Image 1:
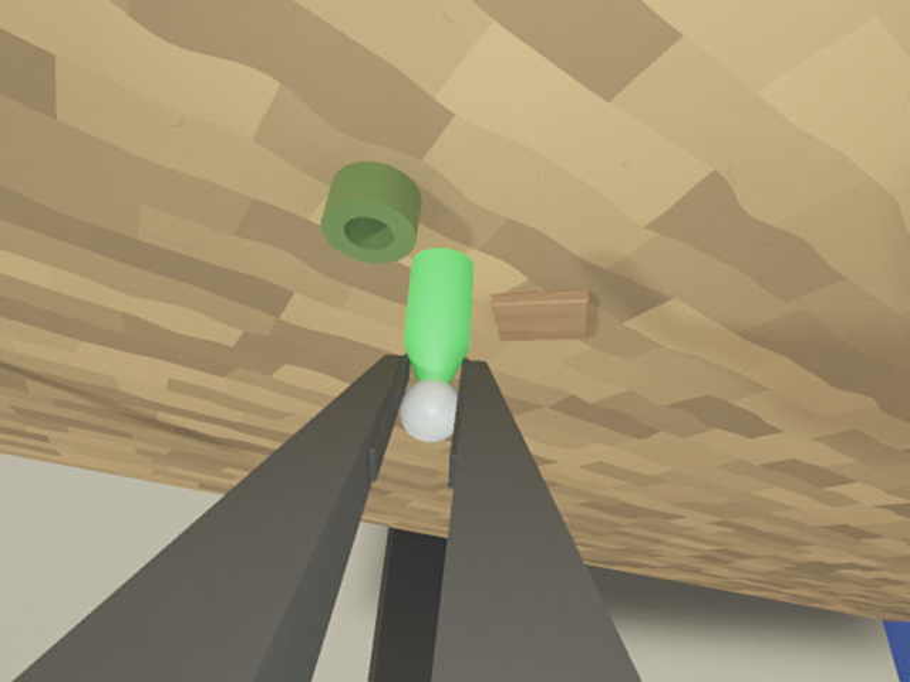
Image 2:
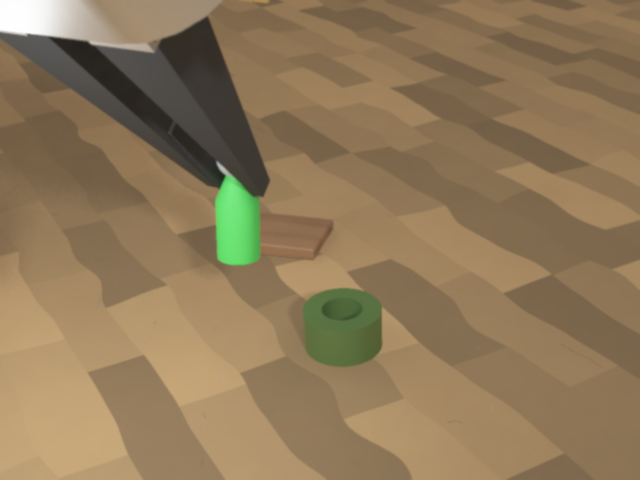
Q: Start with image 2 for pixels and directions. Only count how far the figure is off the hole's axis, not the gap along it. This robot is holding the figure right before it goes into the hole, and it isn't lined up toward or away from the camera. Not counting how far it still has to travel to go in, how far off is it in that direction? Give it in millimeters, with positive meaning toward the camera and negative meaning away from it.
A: +7 mm

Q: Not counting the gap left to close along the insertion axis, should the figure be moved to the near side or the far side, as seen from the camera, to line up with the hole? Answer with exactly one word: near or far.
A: far

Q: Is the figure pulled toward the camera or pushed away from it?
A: pulled

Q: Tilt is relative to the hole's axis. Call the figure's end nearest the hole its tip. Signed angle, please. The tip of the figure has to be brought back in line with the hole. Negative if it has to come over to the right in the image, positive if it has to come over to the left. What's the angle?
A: -3.2°

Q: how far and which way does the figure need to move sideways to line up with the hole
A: 32 mm right

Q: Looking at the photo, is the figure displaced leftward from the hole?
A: Yes

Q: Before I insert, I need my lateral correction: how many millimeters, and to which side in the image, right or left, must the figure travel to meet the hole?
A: 32 mm, right

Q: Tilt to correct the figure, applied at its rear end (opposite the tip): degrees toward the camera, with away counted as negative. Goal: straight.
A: 6.9°
